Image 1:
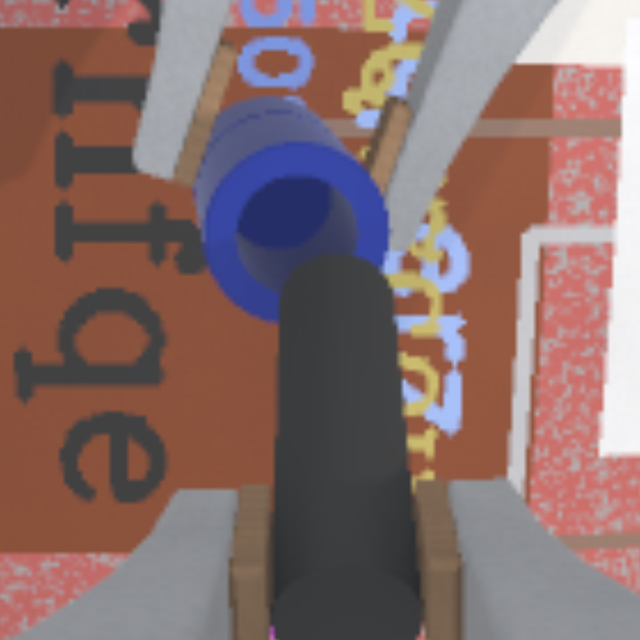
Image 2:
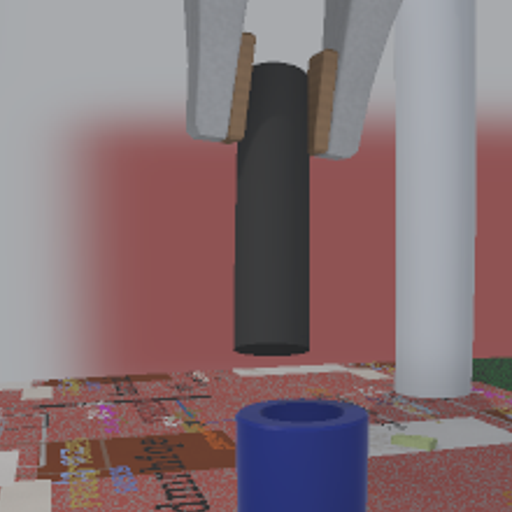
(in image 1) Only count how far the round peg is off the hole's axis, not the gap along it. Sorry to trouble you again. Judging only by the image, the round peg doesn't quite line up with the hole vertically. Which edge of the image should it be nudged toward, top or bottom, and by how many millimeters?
Top, 4.5 mm

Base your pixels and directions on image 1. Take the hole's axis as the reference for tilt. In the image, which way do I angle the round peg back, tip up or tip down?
Tip down

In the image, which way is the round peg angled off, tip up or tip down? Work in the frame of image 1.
Tip up

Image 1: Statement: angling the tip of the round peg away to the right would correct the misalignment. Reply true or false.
false

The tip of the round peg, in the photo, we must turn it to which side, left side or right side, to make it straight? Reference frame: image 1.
left

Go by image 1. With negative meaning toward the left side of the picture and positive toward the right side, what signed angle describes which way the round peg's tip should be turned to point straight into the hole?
-6°

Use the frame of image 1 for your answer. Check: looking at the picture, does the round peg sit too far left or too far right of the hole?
Too far right
